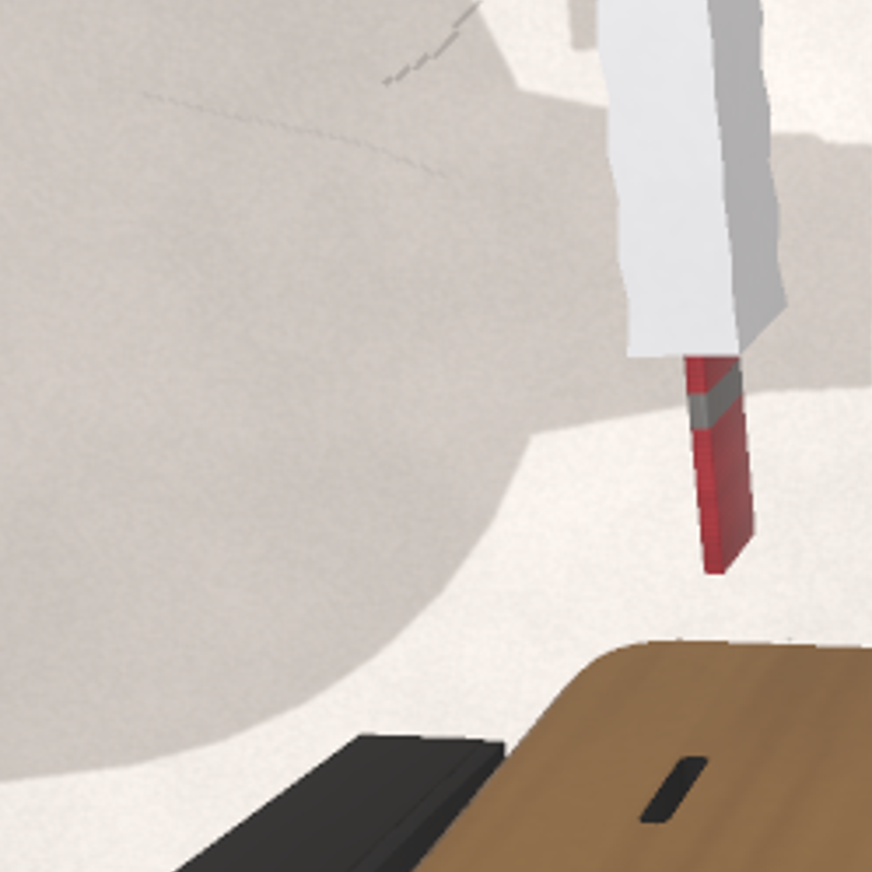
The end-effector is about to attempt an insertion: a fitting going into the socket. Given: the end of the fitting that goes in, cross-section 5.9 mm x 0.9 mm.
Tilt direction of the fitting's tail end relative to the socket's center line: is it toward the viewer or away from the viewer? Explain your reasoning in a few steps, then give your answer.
Tip at [730, 553]
20 mm back along its center line: [690, 119]
If it were straight, that would be at [706, 124]
The difference has a component of 5.8 px away from the viewer
At about 5.42 px/mm, that's 5.8 / 5.42 = 1.1 mm
Its tail end leans asin(1.1 / 20) = 3° that way, so its tip points toward the viewer
Answer: Away
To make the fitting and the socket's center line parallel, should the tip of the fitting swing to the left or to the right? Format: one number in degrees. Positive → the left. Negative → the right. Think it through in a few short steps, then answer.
Tip at [730, 553]
20 mm back along its center line: [690, 119]
If it were straight, that would be at [706, 124]
The difference has a component of 15.3 px to the left
At about 24.05 px/mm, that's 15.3 / 24.05 = 0.6 mm
Its tail end leans asin(0.6 / 20) = 2° that way, so its tip points to the right
Answer: 2
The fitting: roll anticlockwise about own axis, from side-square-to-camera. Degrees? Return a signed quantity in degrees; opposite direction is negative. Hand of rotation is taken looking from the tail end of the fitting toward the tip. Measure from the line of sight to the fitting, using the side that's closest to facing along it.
-16
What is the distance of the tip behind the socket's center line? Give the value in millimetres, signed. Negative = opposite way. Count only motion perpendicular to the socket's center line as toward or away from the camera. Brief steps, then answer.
Tip at [730, 553], socket at [674, 789]
Gap along the axis ≈ 7.4 mm
Pushed straight in, it lands at [738, 701]
Its miss has a component of 80.7 px away from the viewer
Scale that way ≈ 9.71 px/mm
Offset = 80.7 / 9.71 = 8.3 mm
Answer: 8.3
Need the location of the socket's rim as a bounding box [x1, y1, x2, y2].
[638, 756, 708, 823]
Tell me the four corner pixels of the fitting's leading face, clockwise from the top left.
[737, 532], [757, 531], [723, 576], [702, 576]
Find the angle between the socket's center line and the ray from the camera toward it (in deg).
64°
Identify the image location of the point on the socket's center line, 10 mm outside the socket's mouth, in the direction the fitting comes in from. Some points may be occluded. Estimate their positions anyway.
[660, 574]
